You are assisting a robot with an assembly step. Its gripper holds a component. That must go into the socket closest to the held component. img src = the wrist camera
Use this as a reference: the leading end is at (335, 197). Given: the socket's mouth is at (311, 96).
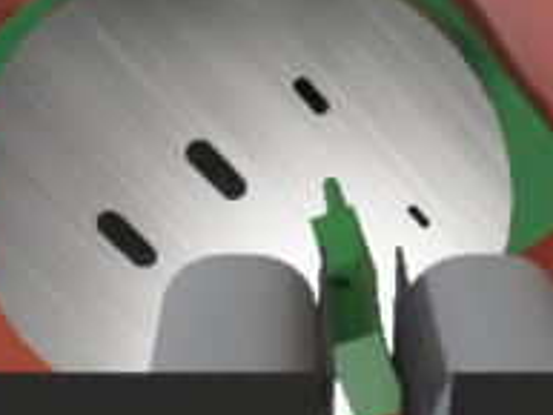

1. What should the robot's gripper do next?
Tilt the component's back end 3° toward the viewer, pivoting on its leading end. Twist it 21° anticlockwise, as seen from its back end. Move the component 2 mm to the left and 3 mm toward the viewer. Then guide it straight in.
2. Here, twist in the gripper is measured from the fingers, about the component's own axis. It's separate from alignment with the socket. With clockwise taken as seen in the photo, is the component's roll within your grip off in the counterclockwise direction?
Yes
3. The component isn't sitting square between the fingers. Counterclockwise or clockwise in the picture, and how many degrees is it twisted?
Counterclockwise, 19°
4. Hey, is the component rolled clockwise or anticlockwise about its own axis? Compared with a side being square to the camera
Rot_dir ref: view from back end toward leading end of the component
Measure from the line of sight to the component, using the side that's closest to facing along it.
anticlockwise
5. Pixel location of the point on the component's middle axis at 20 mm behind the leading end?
(354, 305)
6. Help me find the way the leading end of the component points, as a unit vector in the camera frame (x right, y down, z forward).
[-0.04, -0.43, 0.90]
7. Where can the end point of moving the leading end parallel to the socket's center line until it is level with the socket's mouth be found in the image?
(327, 115)
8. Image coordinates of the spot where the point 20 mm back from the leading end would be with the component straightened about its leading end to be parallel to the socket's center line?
(346, 296)
